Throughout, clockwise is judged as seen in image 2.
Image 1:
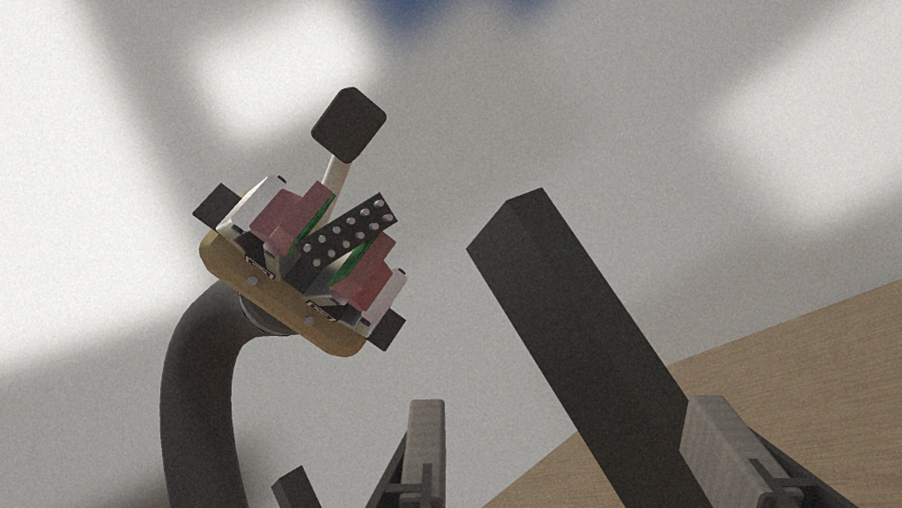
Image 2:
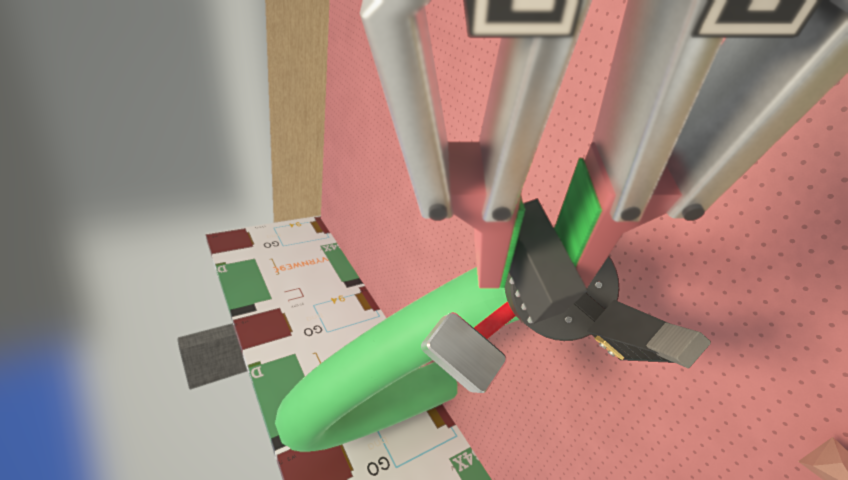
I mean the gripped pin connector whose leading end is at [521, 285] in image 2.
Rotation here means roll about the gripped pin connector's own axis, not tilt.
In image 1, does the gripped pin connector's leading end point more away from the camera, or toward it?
Toward
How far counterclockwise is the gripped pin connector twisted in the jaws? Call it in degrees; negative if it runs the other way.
+20
